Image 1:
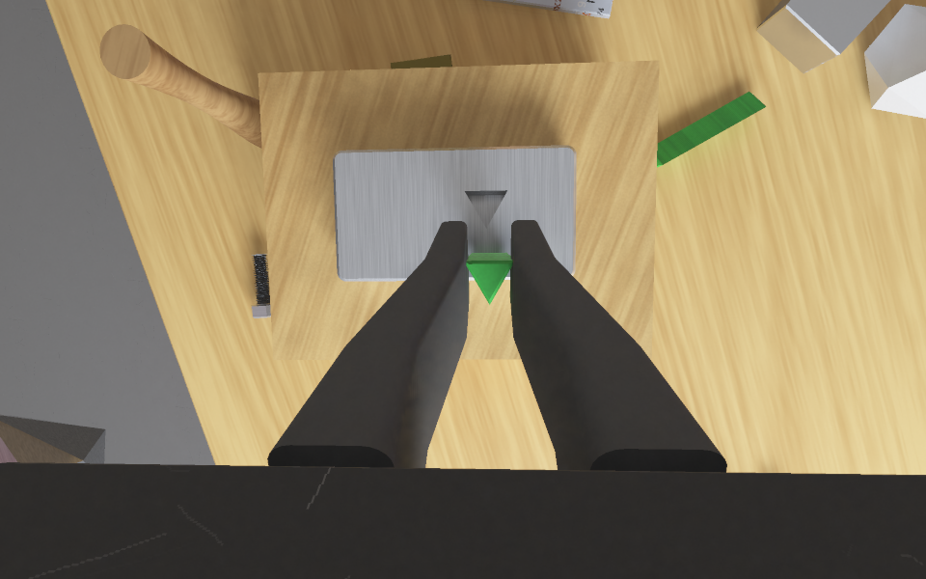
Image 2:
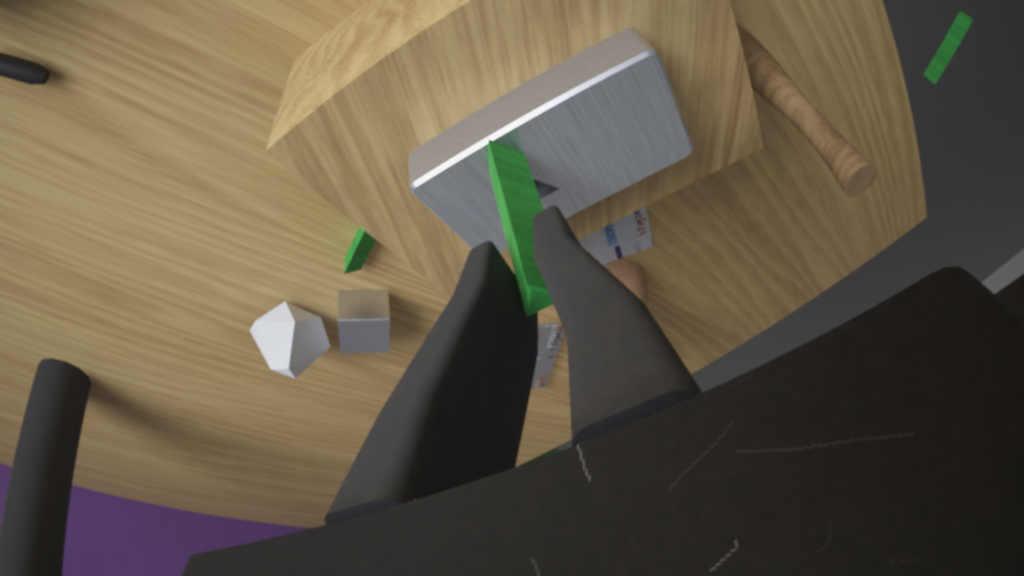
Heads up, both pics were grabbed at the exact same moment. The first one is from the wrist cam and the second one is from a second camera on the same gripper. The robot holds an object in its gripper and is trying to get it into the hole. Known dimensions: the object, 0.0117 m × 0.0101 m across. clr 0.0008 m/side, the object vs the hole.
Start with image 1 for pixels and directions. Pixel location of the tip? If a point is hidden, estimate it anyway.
(489, 262)
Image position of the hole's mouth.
(486, 203)
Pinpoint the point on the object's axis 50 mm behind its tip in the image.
(489, 274)
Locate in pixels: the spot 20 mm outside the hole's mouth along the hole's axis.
(486, 197)
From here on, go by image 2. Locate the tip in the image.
(499, 152)
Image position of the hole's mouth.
(534, 191)
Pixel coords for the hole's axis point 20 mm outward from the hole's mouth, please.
(549, 237)
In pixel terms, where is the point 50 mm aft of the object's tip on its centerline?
(538, 288)
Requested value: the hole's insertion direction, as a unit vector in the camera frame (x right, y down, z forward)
[-0.18, -0.79, 0.59]
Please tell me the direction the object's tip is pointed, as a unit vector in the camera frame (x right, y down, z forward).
[-0.18, -0.78, 0.60]
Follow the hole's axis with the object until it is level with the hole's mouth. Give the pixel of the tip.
(499, 152)
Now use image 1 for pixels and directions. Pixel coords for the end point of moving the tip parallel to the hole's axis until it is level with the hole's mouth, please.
(489, 262)
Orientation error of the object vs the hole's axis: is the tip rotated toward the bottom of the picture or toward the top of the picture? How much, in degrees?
Up, 1°
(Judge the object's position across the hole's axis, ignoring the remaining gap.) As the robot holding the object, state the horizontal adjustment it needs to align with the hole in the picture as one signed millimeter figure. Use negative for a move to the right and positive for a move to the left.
+1.2 mm
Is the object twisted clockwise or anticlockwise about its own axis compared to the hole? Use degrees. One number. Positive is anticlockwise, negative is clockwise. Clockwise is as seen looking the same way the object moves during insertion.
0
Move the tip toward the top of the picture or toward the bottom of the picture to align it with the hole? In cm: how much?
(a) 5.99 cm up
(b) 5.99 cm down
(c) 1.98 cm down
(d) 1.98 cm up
d
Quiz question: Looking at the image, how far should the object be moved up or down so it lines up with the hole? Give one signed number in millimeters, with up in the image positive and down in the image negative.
+19.8 mm
